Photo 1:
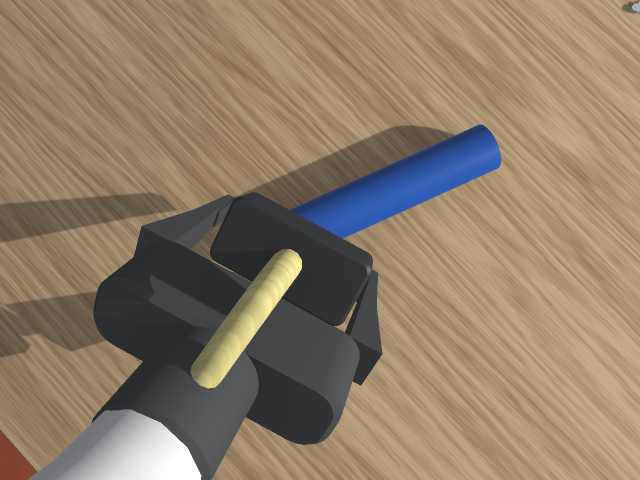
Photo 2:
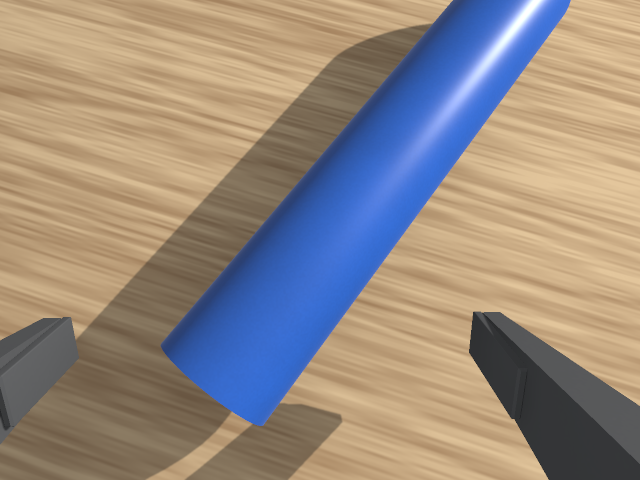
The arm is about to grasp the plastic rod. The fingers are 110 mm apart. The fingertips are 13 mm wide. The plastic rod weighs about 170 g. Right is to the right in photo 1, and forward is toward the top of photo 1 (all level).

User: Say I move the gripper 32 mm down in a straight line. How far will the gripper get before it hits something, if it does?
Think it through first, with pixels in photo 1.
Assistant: Path of the gripper's tip: [299, 239] to [301, 243]
Height above the table: 24 mm to -9 mm
After 21 mm, a finger hits the table at [234, 214].
Answer: About 21 mm
